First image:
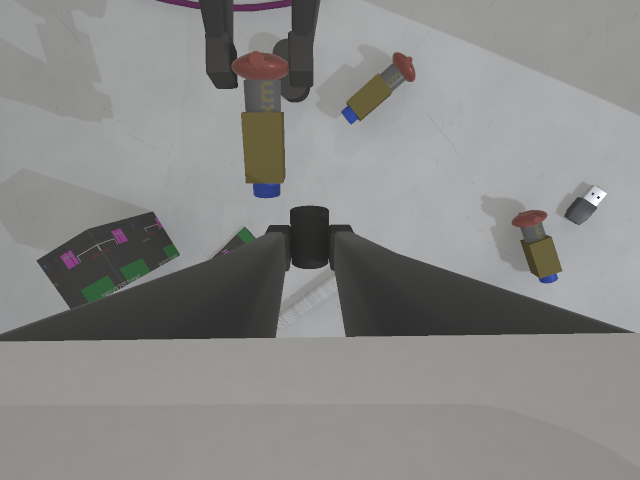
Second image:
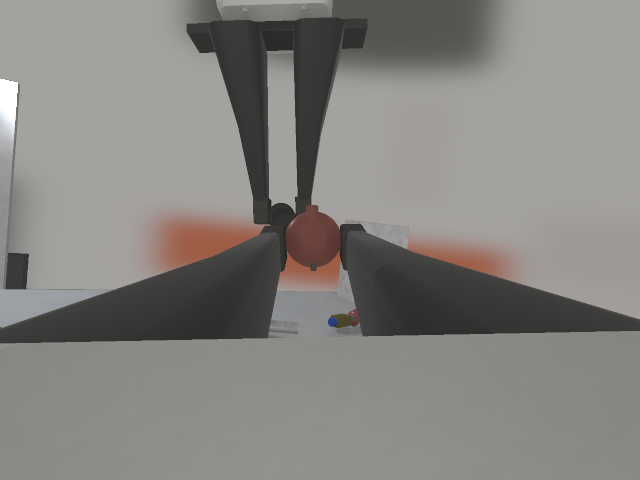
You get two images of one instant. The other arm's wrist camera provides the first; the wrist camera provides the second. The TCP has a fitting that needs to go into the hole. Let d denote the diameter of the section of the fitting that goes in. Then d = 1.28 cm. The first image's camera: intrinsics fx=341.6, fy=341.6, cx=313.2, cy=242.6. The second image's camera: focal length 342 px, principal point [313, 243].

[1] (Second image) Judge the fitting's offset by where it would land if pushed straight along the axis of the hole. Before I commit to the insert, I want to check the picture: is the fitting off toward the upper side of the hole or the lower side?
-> It's off toward the lower side in the picture.

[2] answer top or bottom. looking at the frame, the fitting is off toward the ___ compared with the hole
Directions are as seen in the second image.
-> bottom

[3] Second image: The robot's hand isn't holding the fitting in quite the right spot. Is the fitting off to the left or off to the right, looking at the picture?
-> It's off to the right.

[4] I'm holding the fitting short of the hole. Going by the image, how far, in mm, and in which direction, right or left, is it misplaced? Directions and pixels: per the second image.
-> 20.5 mm, right

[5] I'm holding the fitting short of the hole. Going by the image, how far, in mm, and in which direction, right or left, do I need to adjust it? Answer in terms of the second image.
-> 20.5 mm, left

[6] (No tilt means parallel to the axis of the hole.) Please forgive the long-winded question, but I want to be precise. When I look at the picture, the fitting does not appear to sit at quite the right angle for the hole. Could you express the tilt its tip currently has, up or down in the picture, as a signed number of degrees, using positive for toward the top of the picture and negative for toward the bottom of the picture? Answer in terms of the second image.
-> -3.8°
